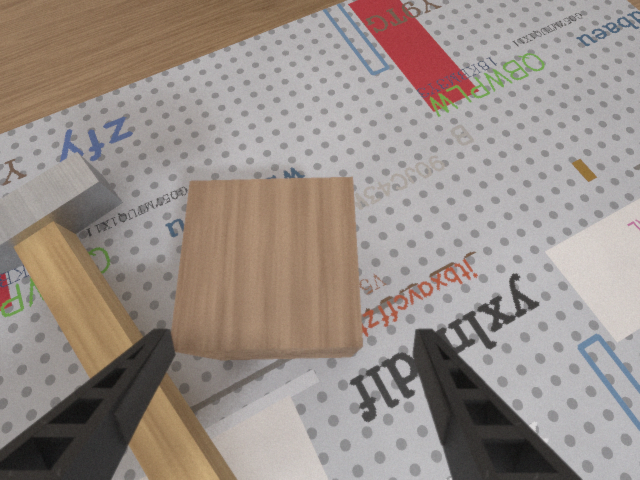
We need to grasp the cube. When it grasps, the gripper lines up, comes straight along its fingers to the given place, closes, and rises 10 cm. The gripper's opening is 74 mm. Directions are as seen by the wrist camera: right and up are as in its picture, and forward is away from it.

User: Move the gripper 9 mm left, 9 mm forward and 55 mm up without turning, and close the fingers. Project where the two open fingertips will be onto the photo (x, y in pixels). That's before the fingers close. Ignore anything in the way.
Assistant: [155, 168] and [378, 166]

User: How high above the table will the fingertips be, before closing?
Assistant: 81 mm

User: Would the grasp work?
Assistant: No

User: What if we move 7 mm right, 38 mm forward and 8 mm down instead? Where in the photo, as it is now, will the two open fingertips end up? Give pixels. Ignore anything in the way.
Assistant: [227, 335] and [407, 334]

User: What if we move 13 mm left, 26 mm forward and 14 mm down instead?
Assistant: [164, 360] and [360, 360]
